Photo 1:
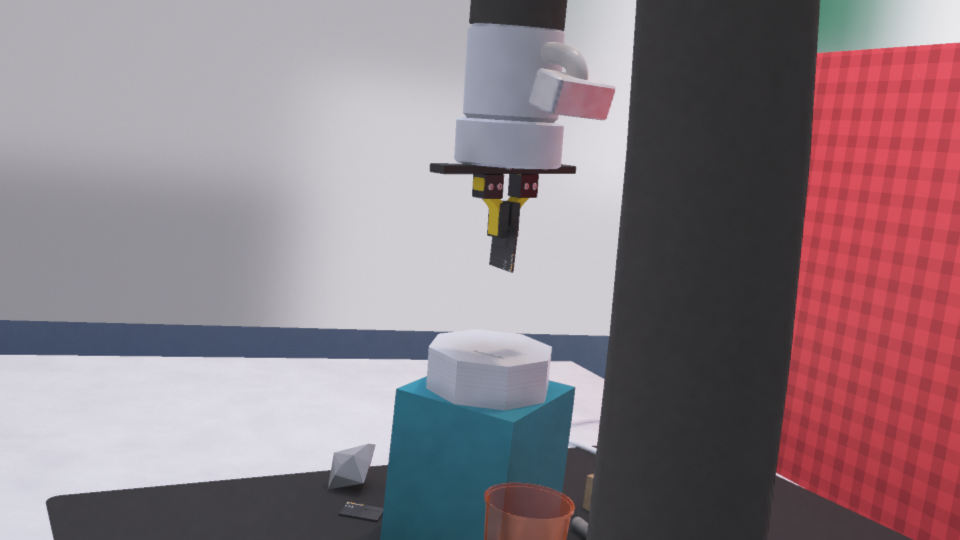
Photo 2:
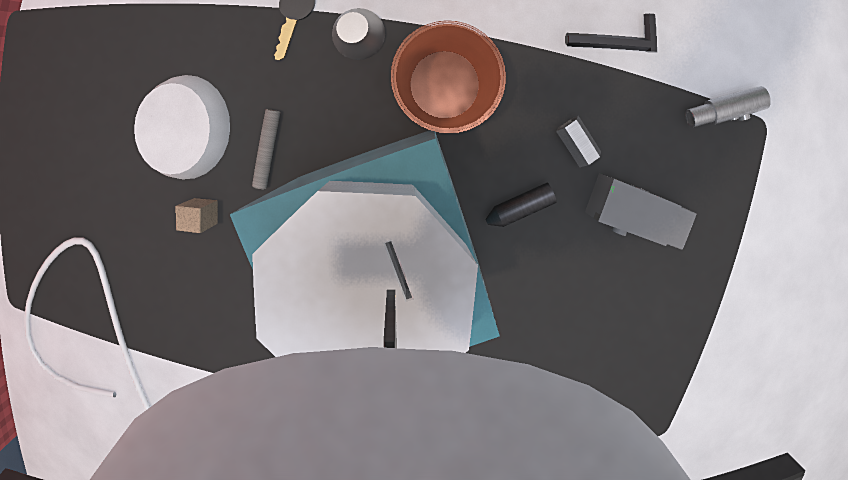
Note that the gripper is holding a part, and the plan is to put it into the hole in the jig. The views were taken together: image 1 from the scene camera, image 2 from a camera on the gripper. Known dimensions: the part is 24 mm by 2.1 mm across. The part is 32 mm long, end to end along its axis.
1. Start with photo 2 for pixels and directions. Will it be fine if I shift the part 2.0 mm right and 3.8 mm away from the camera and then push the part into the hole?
Not yet. Swing the part's back end 3 degrees away from the camera, pivoting on its leading end. Roll it 18 degrees counterclockwise, as seen from its back end. Then make that move, and slide it straight in.
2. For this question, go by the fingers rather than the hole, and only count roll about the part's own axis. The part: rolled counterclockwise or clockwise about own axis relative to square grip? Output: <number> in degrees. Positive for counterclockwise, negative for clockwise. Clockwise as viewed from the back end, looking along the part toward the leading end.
0
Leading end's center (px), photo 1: [501, 268]
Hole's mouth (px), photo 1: [488, 354]
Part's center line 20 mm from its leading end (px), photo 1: [504, 241]
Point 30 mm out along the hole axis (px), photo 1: [491, 314]
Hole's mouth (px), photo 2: [398, 271]
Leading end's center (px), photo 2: [392, 334]
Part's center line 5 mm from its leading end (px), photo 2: [392, 341]
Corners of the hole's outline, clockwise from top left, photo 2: [385, 243], [391, 241], [412, 298], [406, 300]
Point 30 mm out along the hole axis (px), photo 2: [399, 299]
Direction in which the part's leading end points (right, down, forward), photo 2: [-0.05, -0.19, 0.98]
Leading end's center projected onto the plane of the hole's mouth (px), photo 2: [393, 261]
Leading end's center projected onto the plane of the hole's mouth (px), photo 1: [494, 355]
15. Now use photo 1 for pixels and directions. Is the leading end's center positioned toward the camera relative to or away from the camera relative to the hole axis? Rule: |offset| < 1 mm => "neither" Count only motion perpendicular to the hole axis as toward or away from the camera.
Toward
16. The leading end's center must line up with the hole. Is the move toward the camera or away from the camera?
Away
